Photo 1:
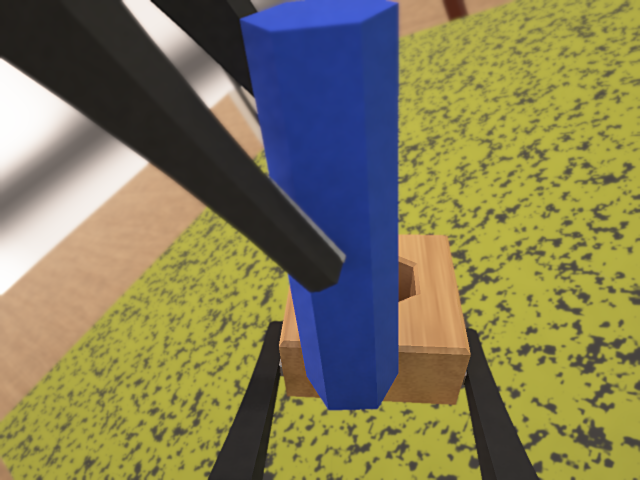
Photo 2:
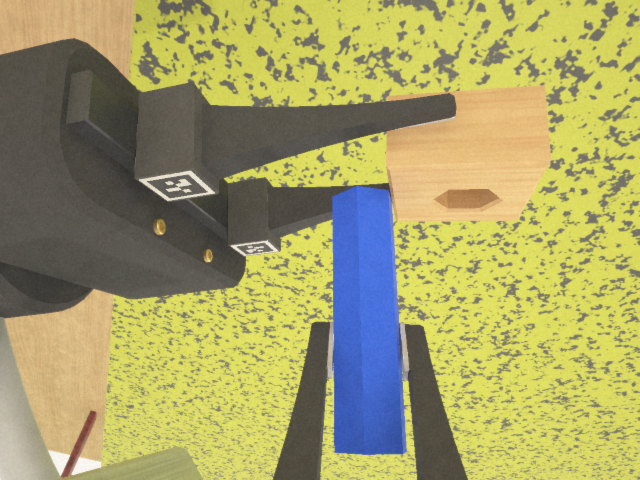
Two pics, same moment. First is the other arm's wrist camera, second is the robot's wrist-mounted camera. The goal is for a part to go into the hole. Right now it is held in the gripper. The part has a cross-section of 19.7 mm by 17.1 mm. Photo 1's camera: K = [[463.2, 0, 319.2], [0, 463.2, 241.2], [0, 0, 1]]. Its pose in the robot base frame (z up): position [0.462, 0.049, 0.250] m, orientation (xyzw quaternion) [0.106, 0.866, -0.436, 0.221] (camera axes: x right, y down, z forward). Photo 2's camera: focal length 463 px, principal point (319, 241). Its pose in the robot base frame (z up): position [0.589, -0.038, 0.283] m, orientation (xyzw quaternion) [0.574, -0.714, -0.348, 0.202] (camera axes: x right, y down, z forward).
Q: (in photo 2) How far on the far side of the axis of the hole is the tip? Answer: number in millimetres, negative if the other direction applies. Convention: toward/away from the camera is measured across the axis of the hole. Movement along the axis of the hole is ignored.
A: -6.4
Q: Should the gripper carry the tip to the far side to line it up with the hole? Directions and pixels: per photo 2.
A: Yes
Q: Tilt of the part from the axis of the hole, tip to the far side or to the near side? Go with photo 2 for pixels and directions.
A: Far side
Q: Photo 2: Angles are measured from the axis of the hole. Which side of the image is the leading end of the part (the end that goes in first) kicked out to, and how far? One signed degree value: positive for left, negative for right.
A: 4.4°
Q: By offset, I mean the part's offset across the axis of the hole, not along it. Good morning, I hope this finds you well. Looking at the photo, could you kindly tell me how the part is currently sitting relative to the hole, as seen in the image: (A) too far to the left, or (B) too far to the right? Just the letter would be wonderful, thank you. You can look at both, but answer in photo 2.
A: A
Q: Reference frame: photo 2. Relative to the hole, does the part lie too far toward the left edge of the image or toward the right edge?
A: It lies too far toward the left edge.
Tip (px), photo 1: (352, 374)
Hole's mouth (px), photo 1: (382, 277)
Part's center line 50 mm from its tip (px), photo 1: (332, 166)
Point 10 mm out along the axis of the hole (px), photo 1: (384, 249)
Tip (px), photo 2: (362, 200)
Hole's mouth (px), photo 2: (465, 201)
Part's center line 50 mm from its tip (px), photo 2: (368, 366)
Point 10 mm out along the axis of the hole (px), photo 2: (466, 232)
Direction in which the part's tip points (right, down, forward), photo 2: [0.00, -0.93, 0.36]
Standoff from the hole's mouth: 1.9 mm
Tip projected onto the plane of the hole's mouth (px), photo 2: (362, 194)
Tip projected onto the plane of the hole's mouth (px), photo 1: (352, 379)
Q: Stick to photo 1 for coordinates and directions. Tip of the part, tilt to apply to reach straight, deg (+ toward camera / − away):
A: -4.3°
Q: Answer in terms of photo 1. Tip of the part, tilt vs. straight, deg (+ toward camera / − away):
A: 4.3°
